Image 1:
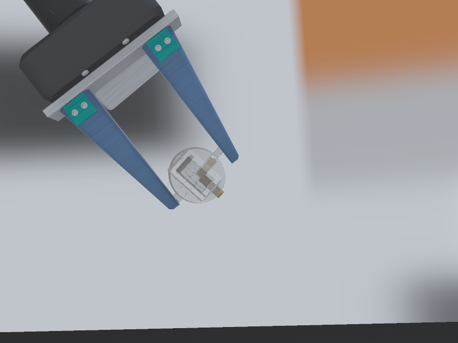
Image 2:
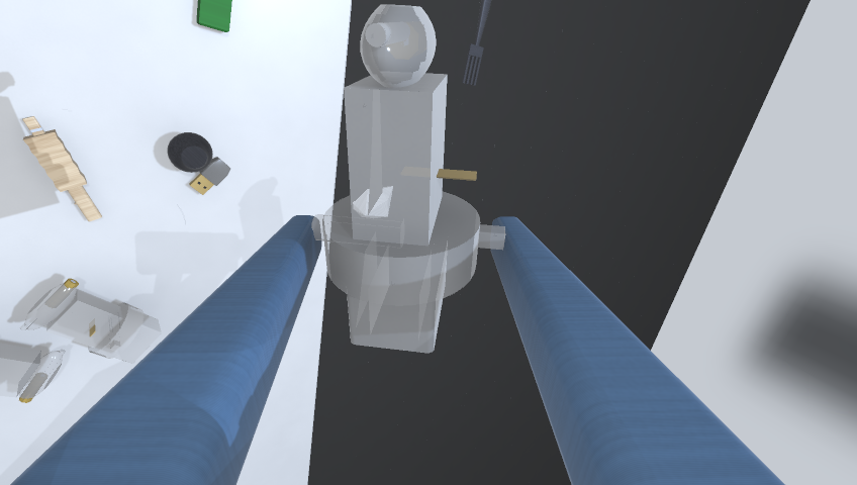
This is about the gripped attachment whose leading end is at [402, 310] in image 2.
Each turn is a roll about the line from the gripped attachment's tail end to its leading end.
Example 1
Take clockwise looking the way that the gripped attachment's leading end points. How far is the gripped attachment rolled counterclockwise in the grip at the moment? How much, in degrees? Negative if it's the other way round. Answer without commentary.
-10
